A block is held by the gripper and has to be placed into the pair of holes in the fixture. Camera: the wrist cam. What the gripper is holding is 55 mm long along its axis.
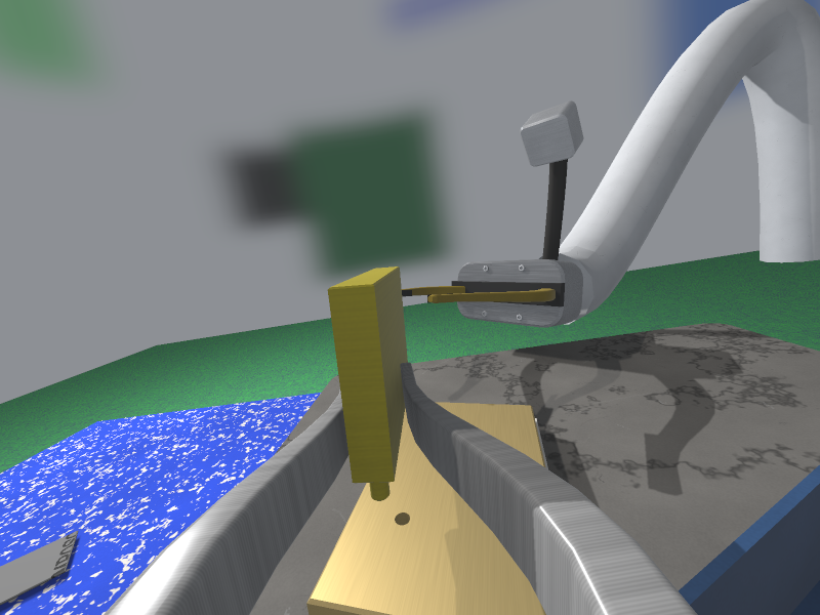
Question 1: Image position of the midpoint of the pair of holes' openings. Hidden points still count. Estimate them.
(417, 471)
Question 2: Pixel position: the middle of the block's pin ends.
(391, 442)
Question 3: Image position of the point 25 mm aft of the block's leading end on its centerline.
(383, 369)
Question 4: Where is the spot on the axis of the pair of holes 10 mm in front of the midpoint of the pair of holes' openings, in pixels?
(415, 449)
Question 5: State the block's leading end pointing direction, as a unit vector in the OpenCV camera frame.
[0.08, 0.98, 0.19]
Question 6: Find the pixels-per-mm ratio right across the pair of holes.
2.5
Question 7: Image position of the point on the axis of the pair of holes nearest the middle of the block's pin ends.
(411, 406)
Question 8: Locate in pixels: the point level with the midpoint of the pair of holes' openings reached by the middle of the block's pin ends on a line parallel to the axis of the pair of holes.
(399, 517)
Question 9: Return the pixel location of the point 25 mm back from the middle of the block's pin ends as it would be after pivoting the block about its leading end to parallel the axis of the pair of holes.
(382, 369)
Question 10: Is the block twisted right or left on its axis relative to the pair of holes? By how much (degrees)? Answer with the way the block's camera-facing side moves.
10 degrees right
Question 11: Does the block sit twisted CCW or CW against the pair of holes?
It sits twisted 10° CCW.
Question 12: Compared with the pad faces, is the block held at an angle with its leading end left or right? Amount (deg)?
1 degree left
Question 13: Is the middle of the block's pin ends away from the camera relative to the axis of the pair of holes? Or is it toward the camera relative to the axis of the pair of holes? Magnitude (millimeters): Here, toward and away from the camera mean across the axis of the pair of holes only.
22.1 mm toward
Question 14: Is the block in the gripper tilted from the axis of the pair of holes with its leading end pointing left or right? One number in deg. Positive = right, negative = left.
-1
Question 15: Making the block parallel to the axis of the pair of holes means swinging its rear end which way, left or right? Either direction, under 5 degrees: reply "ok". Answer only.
ok
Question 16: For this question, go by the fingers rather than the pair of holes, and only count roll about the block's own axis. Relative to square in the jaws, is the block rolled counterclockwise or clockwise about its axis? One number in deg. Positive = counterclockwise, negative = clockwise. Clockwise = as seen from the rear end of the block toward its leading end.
-9
